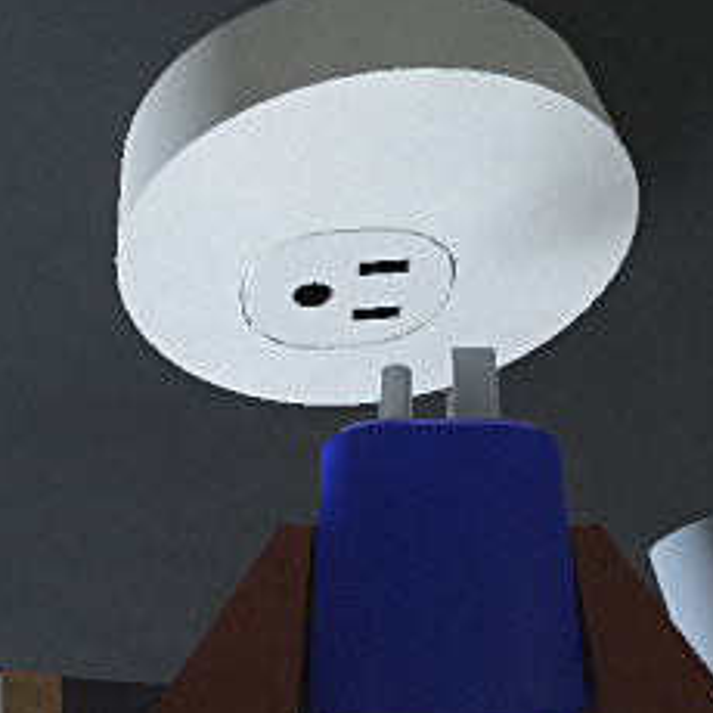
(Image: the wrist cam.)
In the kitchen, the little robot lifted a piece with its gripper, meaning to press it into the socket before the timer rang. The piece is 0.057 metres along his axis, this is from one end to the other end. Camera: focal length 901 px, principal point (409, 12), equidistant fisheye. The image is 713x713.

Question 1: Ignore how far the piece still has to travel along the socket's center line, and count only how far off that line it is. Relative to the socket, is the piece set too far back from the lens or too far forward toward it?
Too far back from the lens, 2 mm.
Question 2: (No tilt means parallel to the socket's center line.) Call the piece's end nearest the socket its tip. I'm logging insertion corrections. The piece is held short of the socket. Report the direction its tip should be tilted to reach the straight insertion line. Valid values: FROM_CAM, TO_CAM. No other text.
TO_CAM
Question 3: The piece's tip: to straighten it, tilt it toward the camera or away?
Toward, by 2°.
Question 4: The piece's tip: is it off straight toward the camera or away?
Away, by 2°.
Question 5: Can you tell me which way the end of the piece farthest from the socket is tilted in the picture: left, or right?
Left
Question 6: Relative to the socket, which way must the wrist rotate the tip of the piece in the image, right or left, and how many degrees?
Left, 10 degrees
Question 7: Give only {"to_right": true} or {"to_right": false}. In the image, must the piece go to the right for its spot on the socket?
{"to_right": false}
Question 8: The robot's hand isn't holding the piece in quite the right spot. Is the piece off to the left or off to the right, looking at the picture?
It's off to the right.
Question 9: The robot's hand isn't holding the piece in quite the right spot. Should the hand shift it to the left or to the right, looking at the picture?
It should shift it to the left.
